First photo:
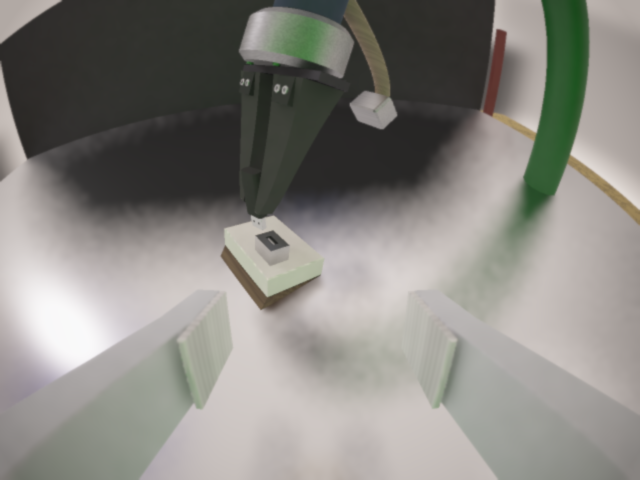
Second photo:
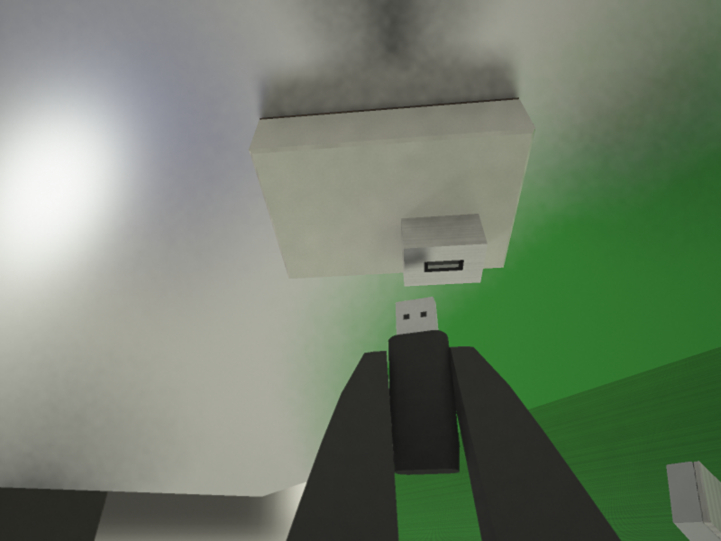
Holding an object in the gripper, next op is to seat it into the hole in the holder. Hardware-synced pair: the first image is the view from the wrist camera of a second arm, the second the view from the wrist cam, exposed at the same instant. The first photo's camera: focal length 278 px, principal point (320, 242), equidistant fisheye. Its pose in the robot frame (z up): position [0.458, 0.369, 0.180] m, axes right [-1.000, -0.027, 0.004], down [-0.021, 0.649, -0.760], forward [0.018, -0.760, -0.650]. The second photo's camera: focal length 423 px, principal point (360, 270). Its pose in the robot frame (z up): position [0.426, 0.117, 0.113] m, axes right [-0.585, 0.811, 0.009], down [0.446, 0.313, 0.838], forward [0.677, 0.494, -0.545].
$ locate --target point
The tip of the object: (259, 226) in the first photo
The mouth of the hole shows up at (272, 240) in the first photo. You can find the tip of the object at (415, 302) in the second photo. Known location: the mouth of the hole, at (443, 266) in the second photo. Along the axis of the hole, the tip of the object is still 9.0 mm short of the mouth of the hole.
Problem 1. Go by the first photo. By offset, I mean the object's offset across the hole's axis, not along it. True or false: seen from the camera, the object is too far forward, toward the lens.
False
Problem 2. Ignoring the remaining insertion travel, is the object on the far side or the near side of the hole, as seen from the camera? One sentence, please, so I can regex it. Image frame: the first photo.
It is on the far side.
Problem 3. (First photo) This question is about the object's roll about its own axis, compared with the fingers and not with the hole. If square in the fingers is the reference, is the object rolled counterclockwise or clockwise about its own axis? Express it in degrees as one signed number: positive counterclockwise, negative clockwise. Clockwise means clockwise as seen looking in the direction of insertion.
15
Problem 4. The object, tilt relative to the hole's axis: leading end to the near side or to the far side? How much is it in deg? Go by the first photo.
Far side, 4 degrees
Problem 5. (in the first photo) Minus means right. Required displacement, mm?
-10.3 mm
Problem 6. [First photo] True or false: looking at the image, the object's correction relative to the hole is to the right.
True
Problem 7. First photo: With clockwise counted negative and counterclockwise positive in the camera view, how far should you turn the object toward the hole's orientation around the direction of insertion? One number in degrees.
-14°
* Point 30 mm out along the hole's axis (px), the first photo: (274, 206)
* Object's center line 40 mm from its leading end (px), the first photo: (252, 181)
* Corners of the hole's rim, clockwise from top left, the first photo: (265, 237), (270, 235), (278, 243), (273, 245)
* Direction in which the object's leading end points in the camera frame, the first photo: [0.01, 0.77, 0.64]
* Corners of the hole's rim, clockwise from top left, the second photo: (424, 261), (464, 259), (462, 270), (423, 272)
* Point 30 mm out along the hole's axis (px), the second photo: (458, 347)
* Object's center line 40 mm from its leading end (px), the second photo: (424, 436)
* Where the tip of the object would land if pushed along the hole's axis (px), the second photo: (413, 281)
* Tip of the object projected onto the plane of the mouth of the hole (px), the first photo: (259, 236)
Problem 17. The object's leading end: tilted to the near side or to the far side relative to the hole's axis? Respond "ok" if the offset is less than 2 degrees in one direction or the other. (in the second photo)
Near side
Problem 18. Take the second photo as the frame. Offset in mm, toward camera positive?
-5.1 mm
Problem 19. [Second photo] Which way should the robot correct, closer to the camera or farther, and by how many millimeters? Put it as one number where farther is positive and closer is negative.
-5.1 mm
